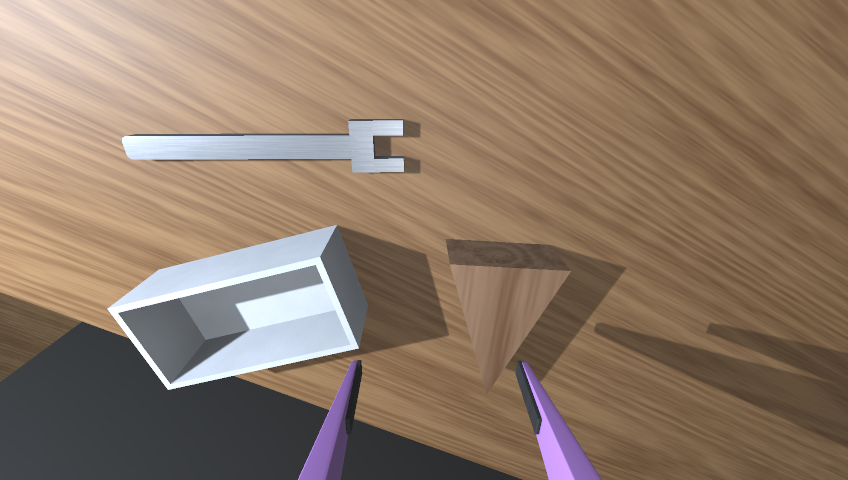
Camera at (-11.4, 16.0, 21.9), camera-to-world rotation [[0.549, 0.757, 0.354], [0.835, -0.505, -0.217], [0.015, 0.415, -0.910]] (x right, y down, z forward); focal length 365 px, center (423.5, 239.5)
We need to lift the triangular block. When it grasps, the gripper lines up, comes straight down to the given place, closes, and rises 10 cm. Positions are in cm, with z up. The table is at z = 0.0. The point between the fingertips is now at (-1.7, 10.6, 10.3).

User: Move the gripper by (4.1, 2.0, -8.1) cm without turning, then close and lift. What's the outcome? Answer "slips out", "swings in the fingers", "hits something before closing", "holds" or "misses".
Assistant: holds

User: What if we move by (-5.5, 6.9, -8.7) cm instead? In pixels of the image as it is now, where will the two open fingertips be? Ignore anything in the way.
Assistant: (424, 127) and (543, 129)

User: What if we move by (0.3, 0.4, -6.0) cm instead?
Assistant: (386, 289) and (499, 289)

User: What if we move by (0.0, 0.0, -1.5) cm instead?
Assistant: (366, 342) and (508, 343)

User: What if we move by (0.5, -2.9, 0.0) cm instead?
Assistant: (316, 402) and (463, 402)

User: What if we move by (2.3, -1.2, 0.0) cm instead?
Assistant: (373, 411) and (516, 411)

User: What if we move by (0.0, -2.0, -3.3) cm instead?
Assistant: (339, 335) and (465, 336)

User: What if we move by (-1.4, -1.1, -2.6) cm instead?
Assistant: (333, 316) and (469, 317)

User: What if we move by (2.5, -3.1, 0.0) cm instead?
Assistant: (341, 431) and (481, 430)
